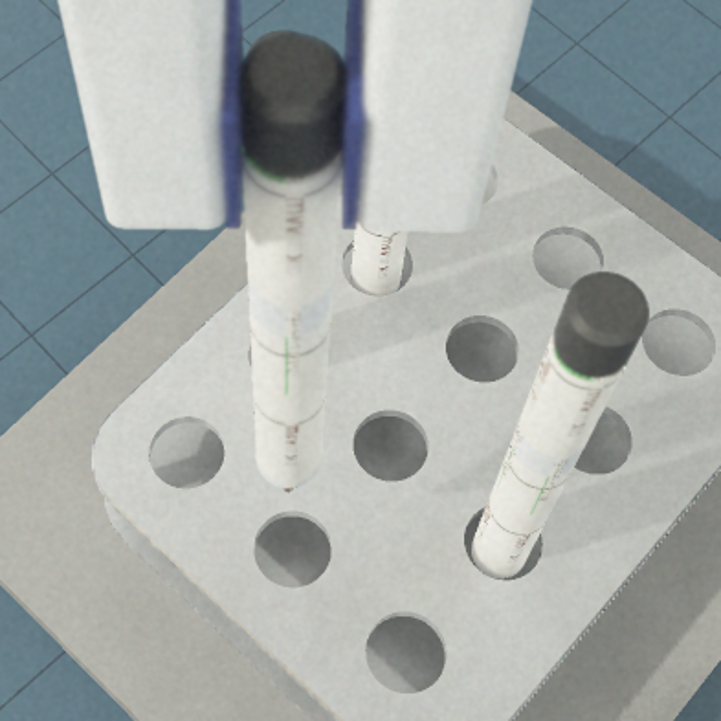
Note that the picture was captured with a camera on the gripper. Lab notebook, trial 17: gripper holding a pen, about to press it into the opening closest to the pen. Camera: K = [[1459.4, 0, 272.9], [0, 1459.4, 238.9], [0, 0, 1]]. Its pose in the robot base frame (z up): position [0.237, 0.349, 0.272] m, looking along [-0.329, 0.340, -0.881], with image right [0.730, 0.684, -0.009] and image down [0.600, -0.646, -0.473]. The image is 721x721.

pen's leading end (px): (288, 489)
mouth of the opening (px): (292, 548)
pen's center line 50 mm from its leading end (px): (289, 359)
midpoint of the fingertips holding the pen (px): (292, 162)
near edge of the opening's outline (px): (292, 587)
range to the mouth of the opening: 24.8 cm
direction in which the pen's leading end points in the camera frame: [0.01, 0.47, 0.88]
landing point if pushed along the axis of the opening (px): (288, 536)
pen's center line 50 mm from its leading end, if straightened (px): (288, 357)
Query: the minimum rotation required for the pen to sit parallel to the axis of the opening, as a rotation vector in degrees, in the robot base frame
[0, 0, 0]
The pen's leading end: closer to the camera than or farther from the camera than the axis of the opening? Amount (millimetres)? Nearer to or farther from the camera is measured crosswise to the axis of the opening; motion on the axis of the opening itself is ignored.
farther, 2.1 mm
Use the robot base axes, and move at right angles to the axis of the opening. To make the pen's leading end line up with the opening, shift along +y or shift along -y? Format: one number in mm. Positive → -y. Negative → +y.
1.0
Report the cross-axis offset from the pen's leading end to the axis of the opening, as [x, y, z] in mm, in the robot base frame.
[1.9, -1.0, 0.0]
